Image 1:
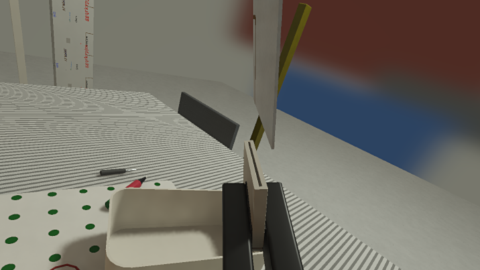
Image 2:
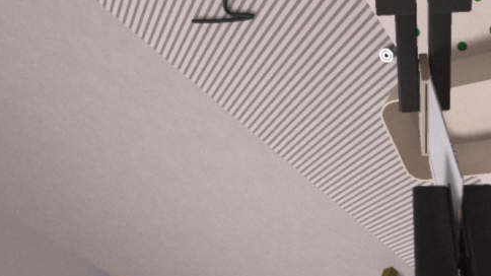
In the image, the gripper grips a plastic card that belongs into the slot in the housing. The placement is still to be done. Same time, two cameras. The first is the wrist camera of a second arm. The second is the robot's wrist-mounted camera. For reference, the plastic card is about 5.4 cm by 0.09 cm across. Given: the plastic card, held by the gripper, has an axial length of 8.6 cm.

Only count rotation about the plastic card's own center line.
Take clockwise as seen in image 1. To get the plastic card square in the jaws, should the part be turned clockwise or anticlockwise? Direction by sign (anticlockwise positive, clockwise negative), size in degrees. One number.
-0.2
